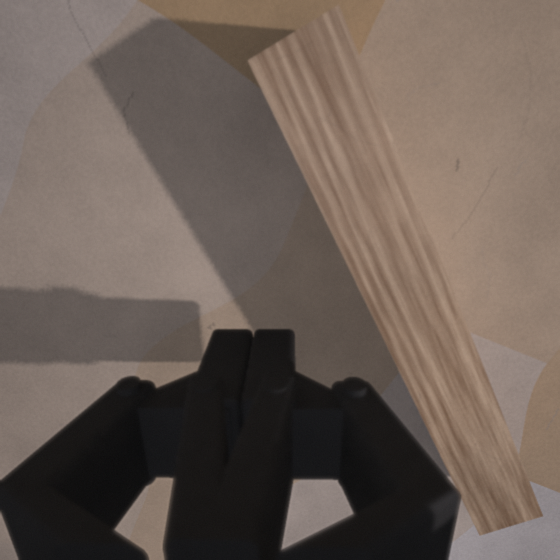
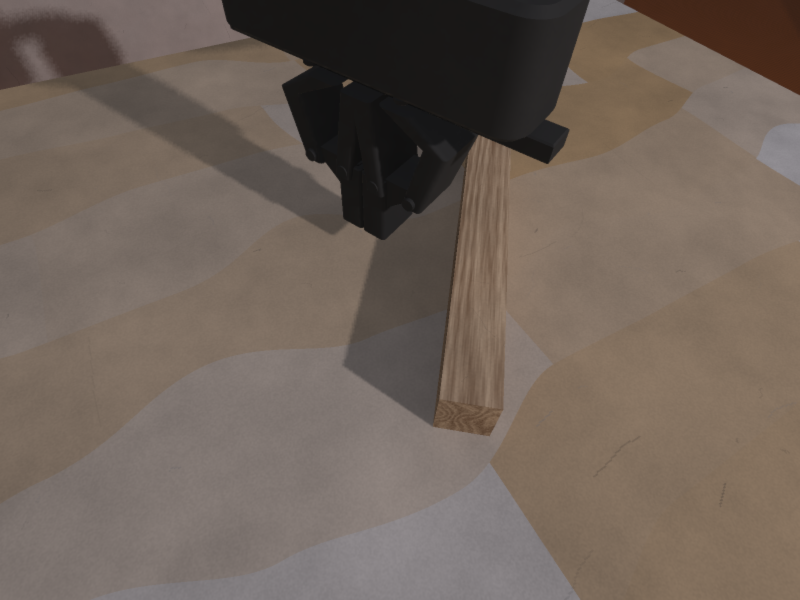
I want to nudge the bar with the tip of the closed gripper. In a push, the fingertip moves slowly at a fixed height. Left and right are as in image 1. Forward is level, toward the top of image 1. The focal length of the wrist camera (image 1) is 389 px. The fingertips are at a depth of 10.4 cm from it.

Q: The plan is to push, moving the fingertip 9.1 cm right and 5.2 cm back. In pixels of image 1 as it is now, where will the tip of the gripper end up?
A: [554, 511]

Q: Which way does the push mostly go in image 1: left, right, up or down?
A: right

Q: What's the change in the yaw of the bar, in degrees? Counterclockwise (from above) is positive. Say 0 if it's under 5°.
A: 19
